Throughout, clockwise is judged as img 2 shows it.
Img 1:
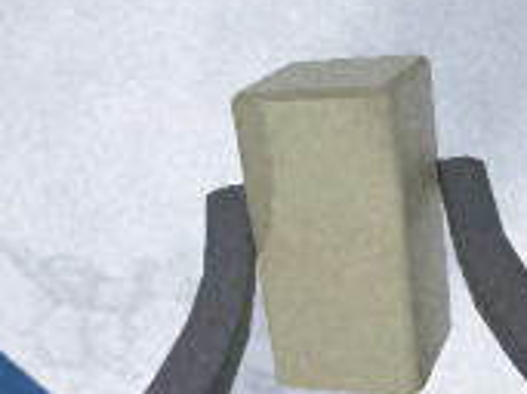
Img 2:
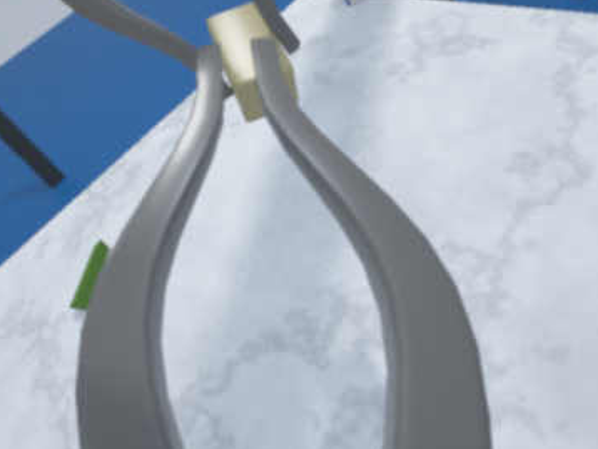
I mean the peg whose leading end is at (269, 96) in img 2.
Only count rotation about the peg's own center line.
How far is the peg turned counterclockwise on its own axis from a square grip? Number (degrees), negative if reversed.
-21
